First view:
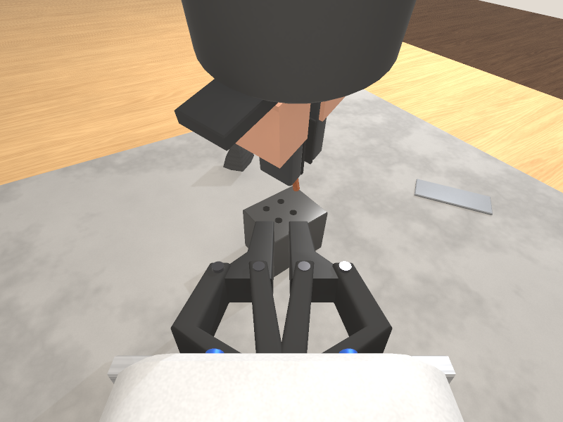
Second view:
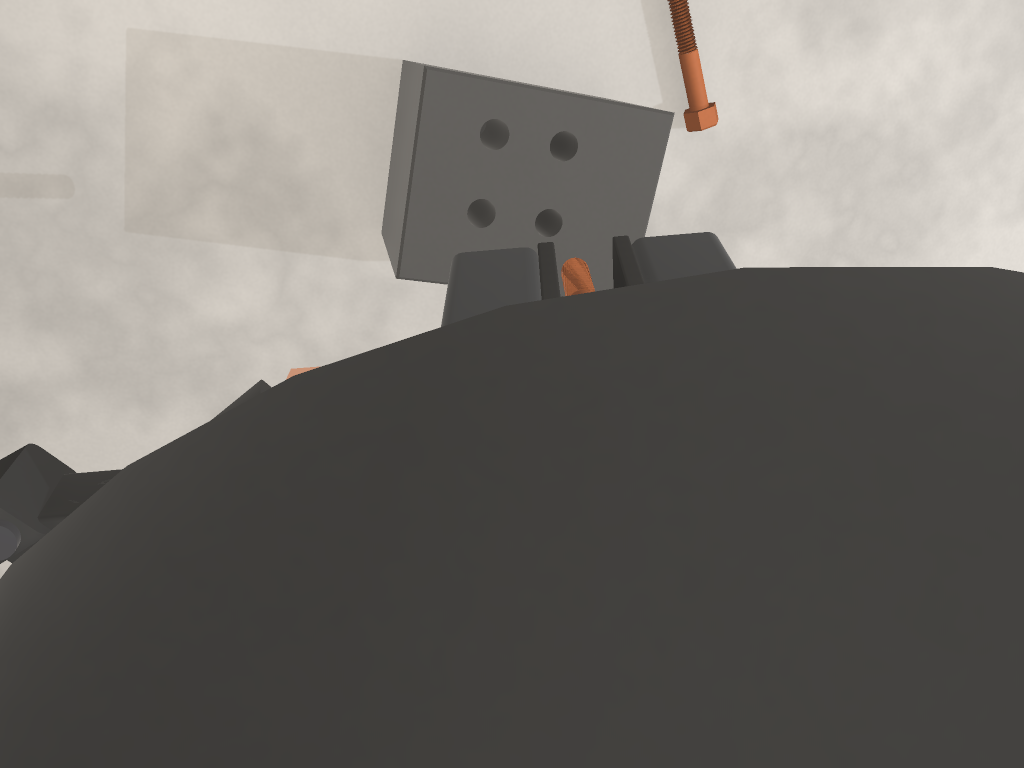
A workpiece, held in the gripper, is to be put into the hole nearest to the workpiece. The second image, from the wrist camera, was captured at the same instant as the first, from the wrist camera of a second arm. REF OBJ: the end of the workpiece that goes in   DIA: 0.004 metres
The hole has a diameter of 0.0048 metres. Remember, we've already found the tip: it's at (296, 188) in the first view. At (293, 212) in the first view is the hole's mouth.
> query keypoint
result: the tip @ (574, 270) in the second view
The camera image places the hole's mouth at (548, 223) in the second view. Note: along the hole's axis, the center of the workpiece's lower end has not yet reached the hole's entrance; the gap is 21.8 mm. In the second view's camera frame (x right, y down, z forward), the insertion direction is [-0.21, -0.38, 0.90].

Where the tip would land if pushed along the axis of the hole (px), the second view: (537, 236)
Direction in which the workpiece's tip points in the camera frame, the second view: [0.02, -0.38, 0.92]
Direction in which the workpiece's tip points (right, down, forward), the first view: [0.13, 0.58, 0.80]
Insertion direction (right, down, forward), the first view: [-0.03, 0.72, 0.70]
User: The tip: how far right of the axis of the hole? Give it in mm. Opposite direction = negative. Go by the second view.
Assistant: -1.9
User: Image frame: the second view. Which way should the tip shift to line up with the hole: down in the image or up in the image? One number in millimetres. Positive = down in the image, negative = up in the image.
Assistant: -2.2
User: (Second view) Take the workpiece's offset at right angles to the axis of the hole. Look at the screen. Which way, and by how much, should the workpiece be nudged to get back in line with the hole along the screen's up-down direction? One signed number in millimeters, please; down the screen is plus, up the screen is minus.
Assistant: -2.2 mm
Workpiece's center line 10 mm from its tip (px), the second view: (579, 290)
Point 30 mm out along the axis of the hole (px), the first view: (296, 174)
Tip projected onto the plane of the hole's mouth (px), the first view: (294, 215)
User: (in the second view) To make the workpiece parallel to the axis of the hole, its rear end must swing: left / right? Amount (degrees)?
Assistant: 13° right
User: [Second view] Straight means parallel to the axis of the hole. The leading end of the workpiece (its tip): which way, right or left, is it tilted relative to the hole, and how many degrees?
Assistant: Right, 13°
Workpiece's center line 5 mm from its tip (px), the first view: (295, 183)
